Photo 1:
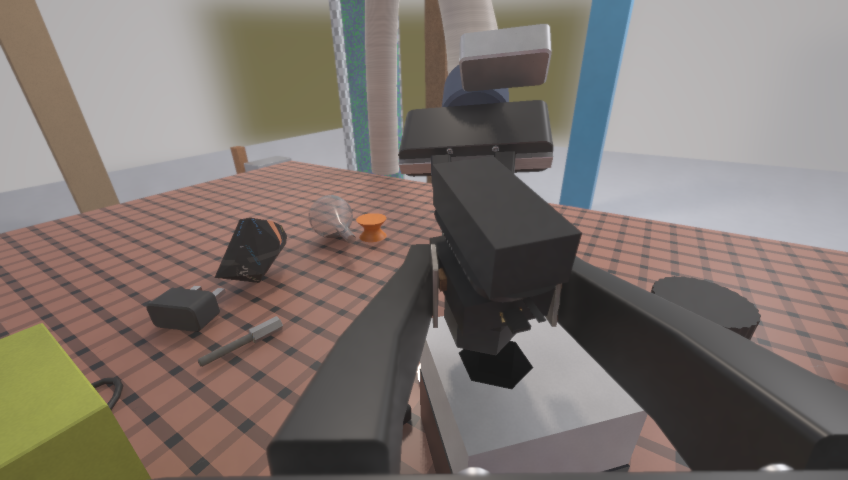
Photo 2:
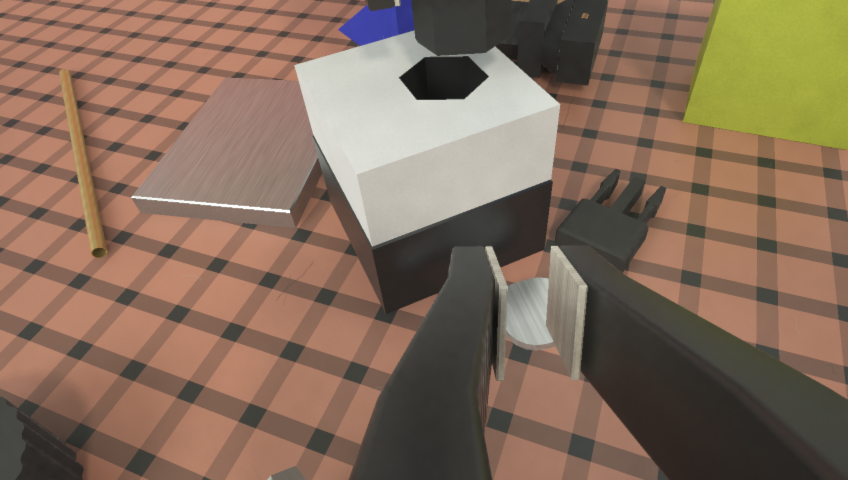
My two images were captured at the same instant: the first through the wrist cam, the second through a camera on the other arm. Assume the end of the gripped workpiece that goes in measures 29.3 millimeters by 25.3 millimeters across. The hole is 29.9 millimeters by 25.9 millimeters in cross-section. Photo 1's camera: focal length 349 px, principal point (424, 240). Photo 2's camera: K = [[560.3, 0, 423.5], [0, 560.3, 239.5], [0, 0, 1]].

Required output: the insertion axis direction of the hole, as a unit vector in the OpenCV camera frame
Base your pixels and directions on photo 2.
[0.08, 0.67, 0.74]
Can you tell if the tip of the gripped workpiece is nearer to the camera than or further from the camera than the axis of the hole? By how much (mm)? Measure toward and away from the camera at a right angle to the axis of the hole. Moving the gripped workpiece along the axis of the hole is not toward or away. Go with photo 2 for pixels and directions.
Nearer, 2 mm
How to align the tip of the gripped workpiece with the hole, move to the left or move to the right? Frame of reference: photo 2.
Left
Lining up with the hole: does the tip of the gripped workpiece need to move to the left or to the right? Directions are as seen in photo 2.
Left
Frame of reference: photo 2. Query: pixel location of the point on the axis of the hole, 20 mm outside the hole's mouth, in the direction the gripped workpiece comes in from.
(440, 18)
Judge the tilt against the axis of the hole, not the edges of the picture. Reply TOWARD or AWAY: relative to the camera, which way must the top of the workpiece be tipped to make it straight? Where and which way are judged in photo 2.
TOWARD
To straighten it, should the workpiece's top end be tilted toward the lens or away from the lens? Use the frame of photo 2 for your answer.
Toward the lens, 9 degrees.
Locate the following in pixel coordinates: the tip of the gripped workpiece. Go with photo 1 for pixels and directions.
(480, 326)
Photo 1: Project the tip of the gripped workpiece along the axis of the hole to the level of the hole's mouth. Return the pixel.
(478, 353)
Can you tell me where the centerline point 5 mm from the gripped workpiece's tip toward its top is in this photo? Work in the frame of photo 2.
(462, 23)
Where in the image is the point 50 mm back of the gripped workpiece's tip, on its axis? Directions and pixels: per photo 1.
(491, 218)
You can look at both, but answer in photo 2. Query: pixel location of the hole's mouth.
(443, 77)
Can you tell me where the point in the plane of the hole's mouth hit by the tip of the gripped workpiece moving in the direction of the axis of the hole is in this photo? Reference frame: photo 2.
(463, 80)
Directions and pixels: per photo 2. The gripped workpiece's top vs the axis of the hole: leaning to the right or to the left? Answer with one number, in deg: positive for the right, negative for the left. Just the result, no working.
-1
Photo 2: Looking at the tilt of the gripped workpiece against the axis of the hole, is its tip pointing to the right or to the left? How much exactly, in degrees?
Right, 1 degree
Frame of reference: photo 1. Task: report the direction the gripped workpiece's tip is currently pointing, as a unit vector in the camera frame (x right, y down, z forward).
[0.02, 0.82, 0.58]
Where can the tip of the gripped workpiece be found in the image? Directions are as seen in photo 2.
(462, 40)
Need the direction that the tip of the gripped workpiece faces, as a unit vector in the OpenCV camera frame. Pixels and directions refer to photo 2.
[0.09, 0.78, 0.62]
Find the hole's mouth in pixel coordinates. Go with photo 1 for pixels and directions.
(494, 359)
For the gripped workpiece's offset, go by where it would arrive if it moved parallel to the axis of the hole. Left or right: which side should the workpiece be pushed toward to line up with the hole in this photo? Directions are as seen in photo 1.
right
